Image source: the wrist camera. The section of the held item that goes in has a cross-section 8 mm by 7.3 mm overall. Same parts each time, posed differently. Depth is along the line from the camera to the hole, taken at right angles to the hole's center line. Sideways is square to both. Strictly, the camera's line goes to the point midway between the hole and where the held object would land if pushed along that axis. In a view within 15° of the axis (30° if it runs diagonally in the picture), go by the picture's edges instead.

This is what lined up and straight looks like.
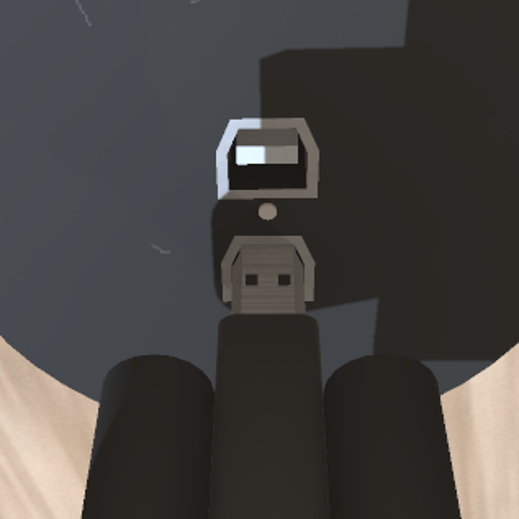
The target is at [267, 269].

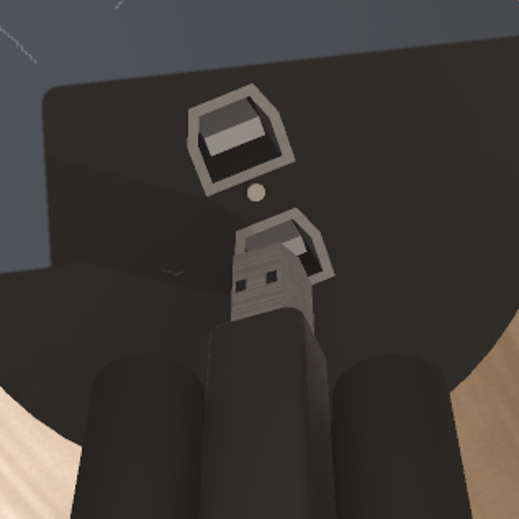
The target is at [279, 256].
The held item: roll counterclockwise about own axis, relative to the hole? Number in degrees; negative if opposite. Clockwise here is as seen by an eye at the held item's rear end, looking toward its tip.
3

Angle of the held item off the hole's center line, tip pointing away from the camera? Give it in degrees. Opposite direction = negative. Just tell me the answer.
-13

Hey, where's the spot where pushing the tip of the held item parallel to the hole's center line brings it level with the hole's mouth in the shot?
[264, 263]

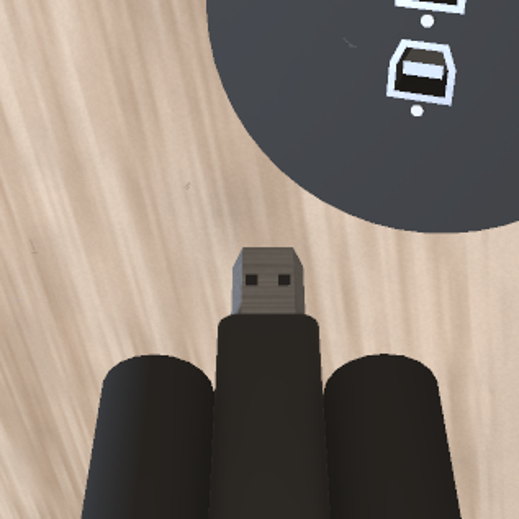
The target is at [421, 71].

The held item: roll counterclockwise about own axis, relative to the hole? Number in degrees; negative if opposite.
0

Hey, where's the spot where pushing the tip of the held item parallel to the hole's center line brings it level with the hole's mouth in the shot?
[397, 62]

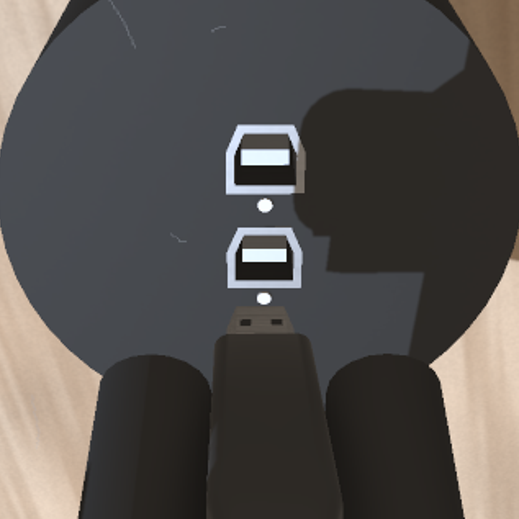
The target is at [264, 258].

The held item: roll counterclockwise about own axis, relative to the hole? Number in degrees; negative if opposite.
0

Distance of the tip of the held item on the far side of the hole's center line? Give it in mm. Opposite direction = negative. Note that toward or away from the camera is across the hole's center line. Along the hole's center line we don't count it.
-4

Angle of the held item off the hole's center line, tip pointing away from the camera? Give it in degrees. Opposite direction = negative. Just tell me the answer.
13

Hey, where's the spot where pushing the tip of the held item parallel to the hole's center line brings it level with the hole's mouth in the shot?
[258, 235]

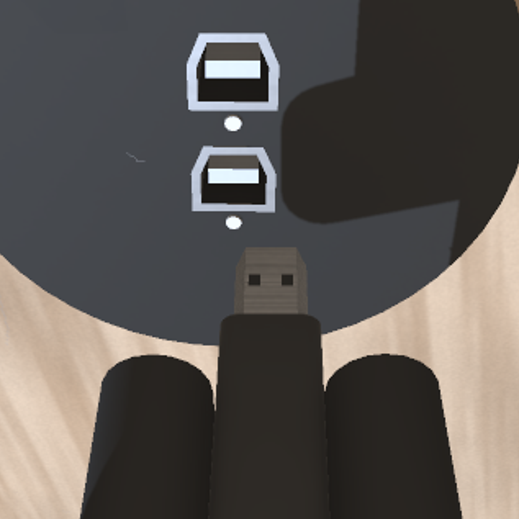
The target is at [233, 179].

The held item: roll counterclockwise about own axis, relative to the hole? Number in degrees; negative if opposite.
1

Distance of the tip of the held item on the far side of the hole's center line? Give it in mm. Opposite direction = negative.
1

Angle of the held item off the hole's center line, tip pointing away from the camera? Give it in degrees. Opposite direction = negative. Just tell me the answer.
0

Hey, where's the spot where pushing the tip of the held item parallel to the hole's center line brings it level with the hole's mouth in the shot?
[271, 185]

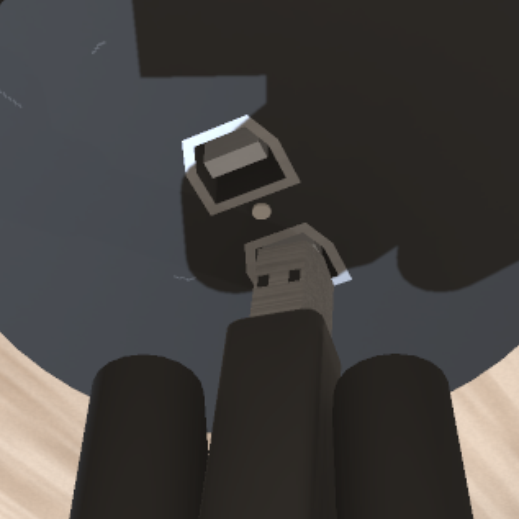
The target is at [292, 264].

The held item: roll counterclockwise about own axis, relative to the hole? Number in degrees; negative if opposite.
-7

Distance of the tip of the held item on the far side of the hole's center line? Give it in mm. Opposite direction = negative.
0

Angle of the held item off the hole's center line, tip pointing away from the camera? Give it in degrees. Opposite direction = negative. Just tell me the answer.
-1

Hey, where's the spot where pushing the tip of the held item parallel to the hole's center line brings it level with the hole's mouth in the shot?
[291, 264]

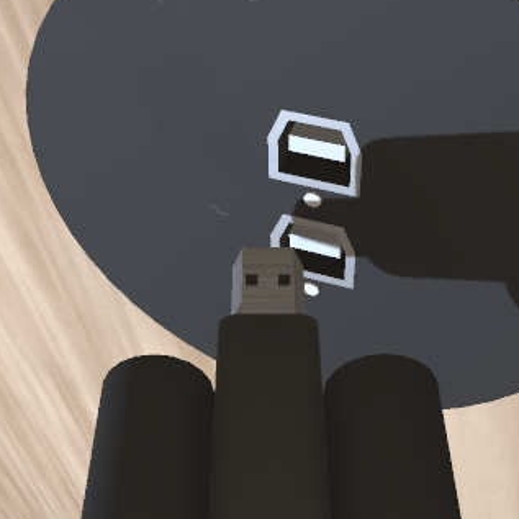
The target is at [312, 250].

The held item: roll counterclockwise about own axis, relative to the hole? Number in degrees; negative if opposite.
0

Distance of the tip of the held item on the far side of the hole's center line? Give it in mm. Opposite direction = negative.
-2

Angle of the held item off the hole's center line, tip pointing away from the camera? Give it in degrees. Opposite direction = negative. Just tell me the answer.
12

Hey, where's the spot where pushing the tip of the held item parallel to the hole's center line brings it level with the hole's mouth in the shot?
[289, 226]

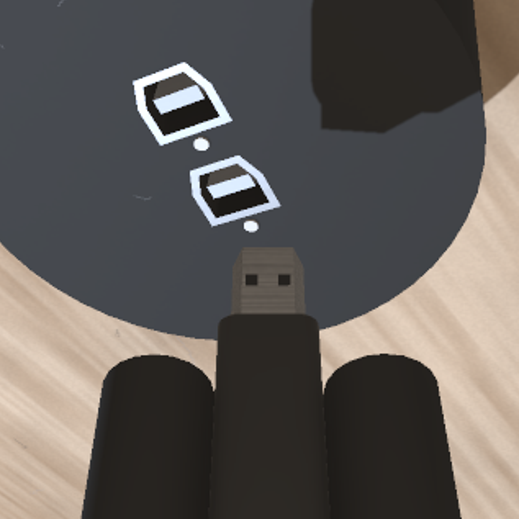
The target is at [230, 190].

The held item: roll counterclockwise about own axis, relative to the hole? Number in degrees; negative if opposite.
-24

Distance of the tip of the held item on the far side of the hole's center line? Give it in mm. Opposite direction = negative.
-8

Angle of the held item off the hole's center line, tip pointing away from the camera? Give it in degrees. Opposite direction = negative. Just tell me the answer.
4

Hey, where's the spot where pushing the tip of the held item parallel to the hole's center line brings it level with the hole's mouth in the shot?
[284, 150]
